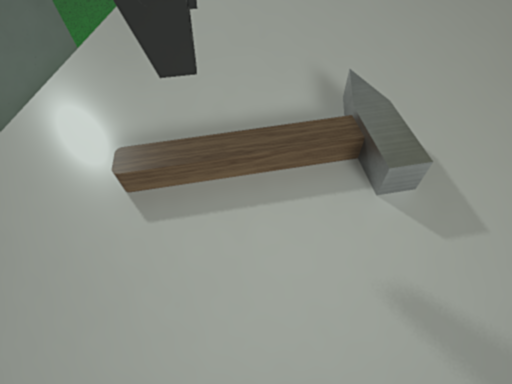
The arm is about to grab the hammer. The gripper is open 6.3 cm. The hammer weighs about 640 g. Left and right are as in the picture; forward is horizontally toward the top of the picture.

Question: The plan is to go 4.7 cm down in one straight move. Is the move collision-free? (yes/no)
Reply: yes
